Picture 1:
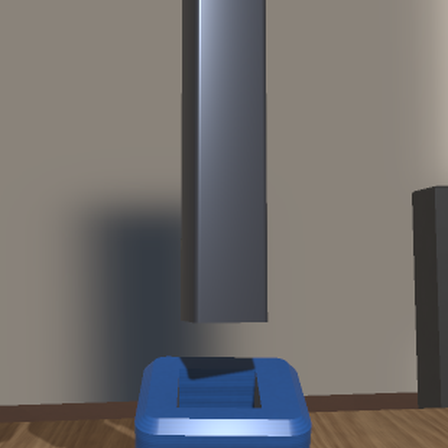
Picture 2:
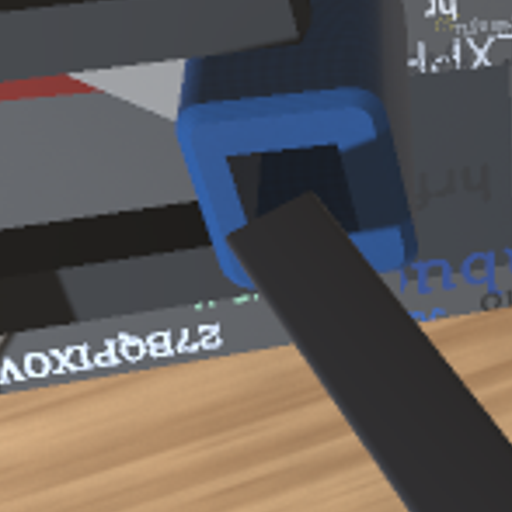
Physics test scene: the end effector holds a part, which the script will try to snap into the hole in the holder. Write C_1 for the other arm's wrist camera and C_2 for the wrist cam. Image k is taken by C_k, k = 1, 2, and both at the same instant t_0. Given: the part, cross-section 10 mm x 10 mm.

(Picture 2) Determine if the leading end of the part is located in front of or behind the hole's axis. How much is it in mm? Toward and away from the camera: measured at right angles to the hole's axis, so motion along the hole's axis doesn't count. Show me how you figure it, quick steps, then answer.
Picture 2: leading end at x=290, y=249, hole at x=294, y=195
Picture 1: leading end at x=222, y=321, hole at x=218, y=387
Let g be the gap along the axis, d the offset away from picture 2's camera, and s the offset to the right in picture 2
s ≈ -0.1 mm
In picture 2 it looks 5.6 mm out along the axis: 0.52 g + 0.85 d = 5.6
In picture 1 it looks 8.8 mm out along the axis: 0.88 g - 0.11 d + 0.45 s = 8.8
Solving: g = 10.1 mm, d = 0.4 mm
=> 0.4 mm behind
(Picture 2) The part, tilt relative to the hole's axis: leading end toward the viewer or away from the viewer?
Away
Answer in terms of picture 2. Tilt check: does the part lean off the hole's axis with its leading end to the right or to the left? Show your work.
Leading end at x=290, y=249
30 mm back along its center line: x=399, y=398
If it were straight, that would be at x=282, y=431
The difference has a component of 115.7 px to the right
At about 11.63 px/mm, that's 115.7 / 11.63 = 9.9 mm
Its rear end leans asin(9.9 / 30) = 19° that way, so its leading end points to the left
=> Left
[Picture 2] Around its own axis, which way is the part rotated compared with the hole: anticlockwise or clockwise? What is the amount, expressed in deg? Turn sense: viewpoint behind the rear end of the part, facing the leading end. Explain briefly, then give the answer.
Across its leading end, its midline runs from x=246, y=273 to x=334, y=226
Matched to the hole, that would run from x=242, y=265 to x=338, y=235
So it's rolled about 13° anticlockwise
=> 13° anticlockwise
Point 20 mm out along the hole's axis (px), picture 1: x=221, y=250
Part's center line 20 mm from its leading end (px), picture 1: x=222, y=176
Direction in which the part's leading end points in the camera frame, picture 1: [0.00, 1.00, -0.09]
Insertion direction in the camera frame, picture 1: [-0.02, 0.97, 0.26]
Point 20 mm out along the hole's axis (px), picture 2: x=289, y=301
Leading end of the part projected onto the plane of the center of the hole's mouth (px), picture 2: x=293, y=198
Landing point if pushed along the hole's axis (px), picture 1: x=221, y=388
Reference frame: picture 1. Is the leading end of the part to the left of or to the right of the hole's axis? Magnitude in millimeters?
0.4 mm right
